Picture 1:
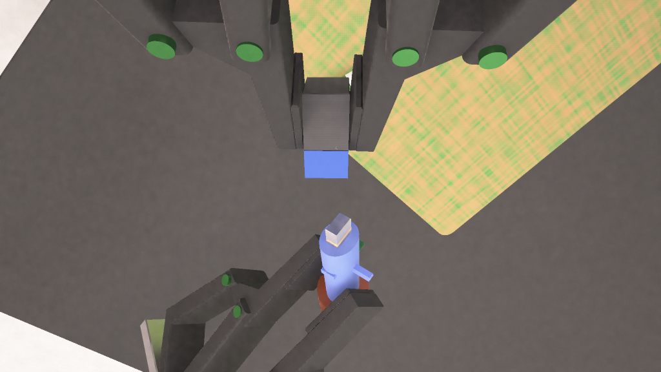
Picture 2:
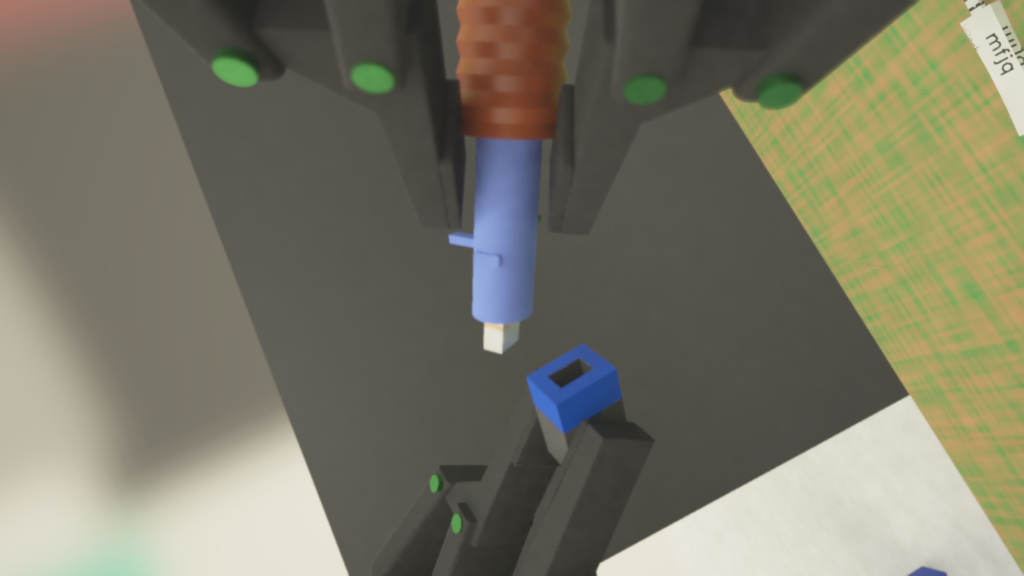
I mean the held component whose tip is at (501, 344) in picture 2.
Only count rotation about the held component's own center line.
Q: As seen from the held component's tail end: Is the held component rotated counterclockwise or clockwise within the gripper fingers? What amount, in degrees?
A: 27° clockwise
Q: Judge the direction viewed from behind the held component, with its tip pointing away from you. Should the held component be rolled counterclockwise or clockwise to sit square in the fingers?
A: Counterclockwise
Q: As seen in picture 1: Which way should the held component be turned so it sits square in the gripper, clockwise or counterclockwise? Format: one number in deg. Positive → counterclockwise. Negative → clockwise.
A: -27
